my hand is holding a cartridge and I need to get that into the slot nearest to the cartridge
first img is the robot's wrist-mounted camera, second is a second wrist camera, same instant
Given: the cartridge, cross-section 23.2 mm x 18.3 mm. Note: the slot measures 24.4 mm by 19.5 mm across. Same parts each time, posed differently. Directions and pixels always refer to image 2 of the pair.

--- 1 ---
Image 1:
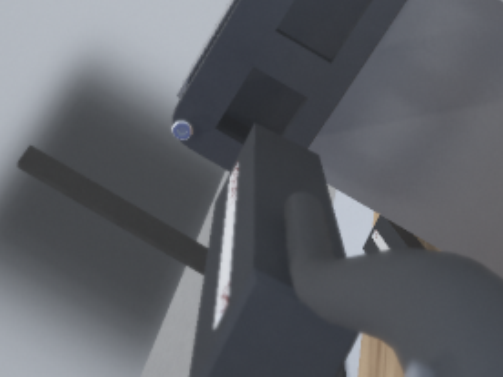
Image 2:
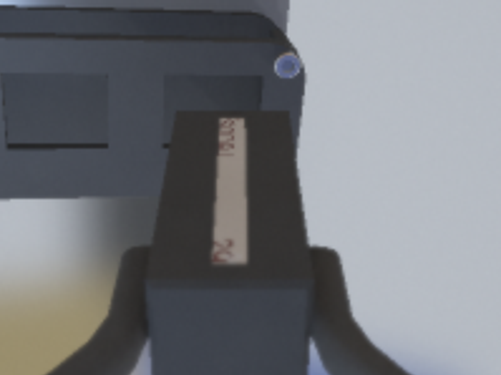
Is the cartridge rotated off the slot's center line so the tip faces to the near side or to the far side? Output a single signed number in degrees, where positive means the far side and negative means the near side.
3
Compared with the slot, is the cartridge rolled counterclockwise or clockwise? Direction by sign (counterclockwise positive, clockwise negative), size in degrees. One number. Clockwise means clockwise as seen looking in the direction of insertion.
4
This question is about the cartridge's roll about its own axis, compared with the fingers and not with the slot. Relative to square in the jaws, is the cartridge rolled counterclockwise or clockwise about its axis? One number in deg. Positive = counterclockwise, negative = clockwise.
0
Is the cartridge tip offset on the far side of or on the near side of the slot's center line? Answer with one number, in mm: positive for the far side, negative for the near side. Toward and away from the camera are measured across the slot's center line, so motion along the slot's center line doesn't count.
-3.9
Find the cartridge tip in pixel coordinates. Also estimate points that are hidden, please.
[232, 148]

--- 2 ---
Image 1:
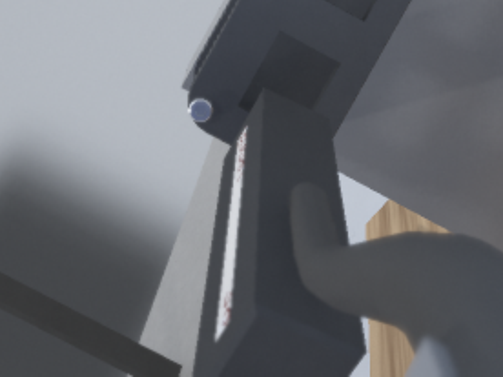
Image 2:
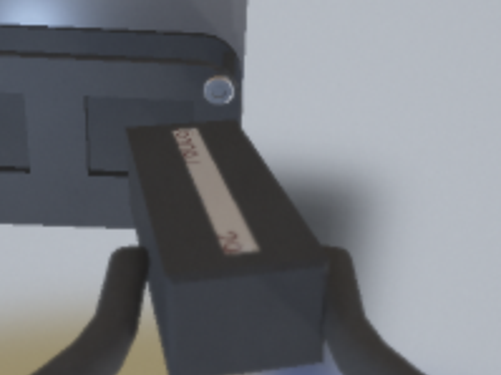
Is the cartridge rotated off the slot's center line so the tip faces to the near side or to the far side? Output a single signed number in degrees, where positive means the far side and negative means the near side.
5
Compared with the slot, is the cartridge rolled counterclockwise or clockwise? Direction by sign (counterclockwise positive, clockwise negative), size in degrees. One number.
3
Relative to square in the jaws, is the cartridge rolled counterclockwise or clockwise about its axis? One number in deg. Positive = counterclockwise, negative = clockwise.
0
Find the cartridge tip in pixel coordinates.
[182, 162]

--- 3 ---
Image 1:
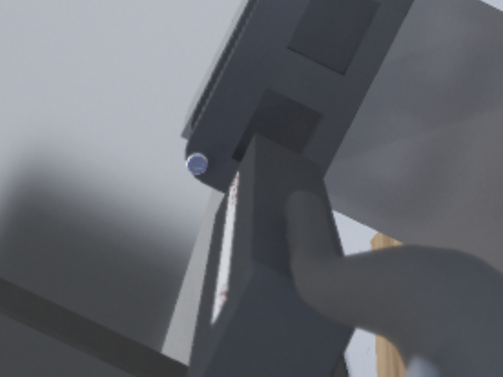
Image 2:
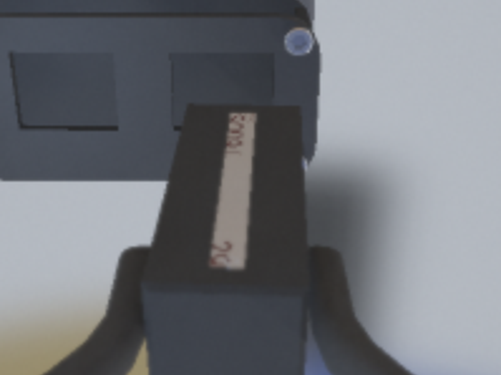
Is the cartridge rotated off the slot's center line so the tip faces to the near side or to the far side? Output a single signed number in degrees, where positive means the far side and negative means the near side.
-4
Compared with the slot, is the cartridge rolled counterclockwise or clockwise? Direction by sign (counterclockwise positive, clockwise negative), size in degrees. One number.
0
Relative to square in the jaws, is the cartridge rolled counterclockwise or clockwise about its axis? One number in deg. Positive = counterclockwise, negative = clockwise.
0
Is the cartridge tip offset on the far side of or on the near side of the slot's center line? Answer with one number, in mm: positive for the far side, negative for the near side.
2.3
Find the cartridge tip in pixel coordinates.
[244, 142]

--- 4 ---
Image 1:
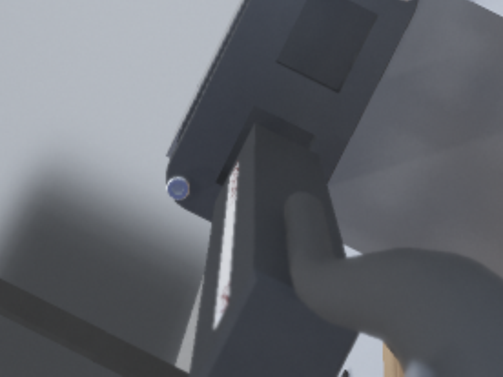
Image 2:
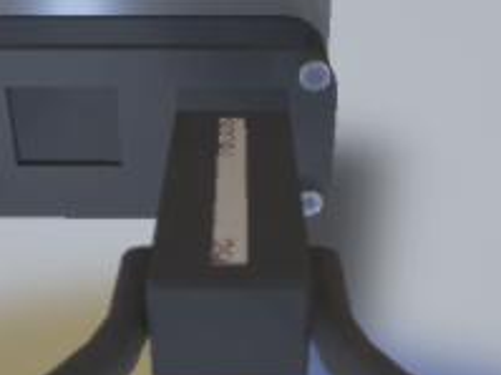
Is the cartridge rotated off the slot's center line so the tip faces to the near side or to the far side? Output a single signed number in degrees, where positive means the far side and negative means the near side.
0
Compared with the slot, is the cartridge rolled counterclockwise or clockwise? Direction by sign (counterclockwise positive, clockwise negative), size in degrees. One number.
0
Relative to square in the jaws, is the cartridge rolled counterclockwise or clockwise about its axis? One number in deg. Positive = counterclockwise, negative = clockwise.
0
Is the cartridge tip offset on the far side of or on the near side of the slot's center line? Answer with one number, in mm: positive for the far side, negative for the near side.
0.0
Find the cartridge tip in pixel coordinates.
[232, 148]
